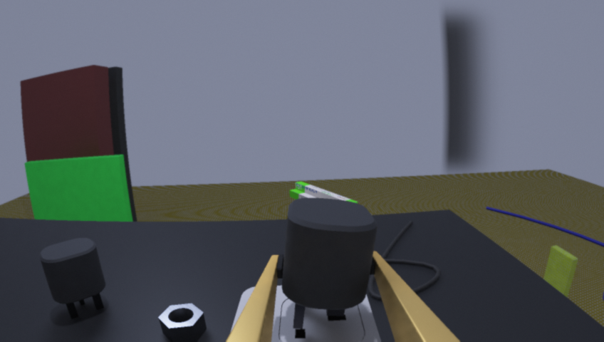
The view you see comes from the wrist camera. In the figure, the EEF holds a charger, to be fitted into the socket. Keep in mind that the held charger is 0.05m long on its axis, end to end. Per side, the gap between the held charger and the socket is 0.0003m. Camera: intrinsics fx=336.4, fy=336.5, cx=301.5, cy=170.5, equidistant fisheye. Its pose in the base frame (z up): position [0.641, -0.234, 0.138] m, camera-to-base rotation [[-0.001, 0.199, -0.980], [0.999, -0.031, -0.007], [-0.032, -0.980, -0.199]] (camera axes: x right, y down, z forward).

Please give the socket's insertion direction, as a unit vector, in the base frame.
[0.00, 0.00, -1.00]
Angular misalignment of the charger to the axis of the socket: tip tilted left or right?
left
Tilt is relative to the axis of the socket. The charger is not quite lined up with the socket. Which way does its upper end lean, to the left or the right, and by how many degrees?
To the right, 7°
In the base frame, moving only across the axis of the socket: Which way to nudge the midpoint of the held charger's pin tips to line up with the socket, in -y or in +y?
+y
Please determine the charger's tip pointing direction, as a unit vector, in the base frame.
[0.05, -0.12, -0.99]
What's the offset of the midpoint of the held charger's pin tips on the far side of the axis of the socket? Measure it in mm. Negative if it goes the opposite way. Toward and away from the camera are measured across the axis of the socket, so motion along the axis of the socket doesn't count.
-1
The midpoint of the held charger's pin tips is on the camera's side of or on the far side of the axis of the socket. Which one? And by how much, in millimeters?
camera's side, 1 mm
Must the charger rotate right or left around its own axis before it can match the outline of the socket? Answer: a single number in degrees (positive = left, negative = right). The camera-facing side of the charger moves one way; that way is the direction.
0
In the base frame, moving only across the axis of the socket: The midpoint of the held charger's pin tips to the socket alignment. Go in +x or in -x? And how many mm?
-x, 1 mm
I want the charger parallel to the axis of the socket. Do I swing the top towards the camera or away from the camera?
towards
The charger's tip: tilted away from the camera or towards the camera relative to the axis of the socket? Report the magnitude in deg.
towards, 3°
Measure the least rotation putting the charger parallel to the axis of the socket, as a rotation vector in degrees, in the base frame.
[7, 3, 0]
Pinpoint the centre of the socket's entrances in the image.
(320, 318)
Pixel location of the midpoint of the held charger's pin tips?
(318, 313)
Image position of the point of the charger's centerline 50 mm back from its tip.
(331, 210)
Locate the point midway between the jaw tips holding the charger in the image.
(324, 257)
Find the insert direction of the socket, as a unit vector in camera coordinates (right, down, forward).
[0.03, 0.98, 0.20]
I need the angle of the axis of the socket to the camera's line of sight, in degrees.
53°
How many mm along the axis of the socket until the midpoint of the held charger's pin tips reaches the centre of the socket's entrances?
3 mm
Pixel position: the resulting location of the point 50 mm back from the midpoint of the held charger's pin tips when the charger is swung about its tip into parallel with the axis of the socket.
(317, 211)
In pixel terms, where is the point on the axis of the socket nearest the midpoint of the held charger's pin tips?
(320, 312)
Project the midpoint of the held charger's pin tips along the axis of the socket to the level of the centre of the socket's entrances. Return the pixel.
(318, 319)
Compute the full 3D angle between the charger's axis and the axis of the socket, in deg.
8°
